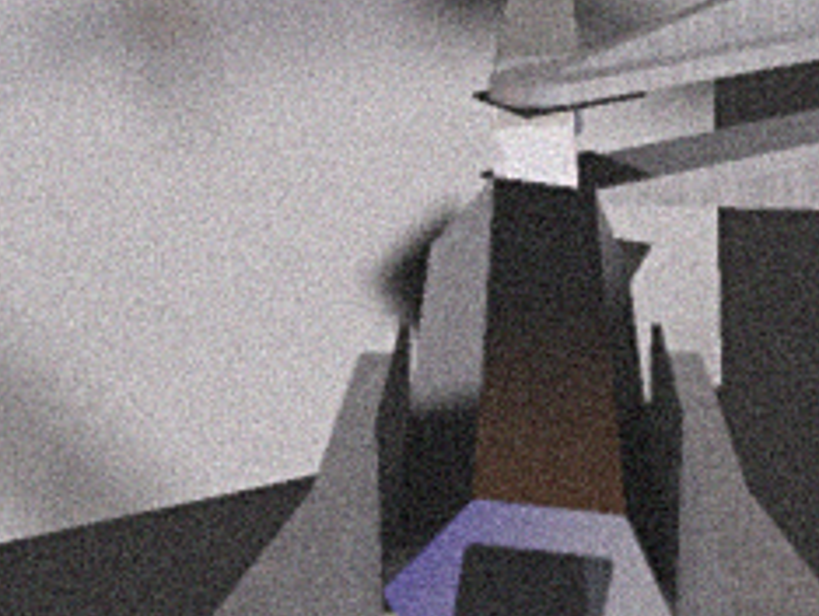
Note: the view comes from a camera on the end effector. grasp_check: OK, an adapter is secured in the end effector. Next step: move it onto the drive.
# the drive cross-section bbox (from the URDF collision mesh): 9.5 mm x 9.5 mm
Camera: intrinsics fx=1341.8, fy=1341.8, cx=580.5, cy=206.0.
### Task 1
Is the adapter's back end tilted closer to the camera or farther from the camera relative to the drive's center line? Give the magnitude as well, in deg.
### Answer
10° farther
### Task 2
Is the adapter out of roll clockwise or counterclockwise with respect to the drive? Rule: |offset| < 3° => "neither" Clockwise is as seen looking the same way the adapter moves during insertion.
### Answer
clockwise
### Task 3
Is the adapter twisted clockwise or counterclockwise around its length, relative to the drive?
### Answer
clockwise
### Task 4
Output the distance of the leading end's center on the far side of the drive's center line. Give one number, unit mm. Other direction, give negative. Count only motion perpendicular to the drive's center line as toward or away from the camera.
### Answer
2.4
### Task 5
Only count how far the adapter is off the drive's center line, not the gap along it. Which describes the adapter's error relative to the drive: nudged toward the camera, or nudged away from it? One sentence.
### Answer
It's nudged away from the camera.
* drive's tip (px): (534, 169)
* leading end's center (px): (531, 258)
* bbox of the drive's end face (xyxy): [496, 133, 571, 205]
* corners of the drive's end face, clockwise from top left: (496, 138), (566, 133), (571, 200), (502, 205)
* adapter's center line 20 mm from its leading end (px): (530, 376)
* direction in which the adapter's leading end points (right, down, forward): [-0.03, -0.46, 0.89]
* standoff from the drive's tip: 23.5 mm
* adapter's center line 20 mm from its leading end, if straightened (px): (527, 337)
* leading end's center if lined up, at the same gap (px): (531, 234)
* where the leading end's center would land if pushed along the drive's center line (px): (534, 190)
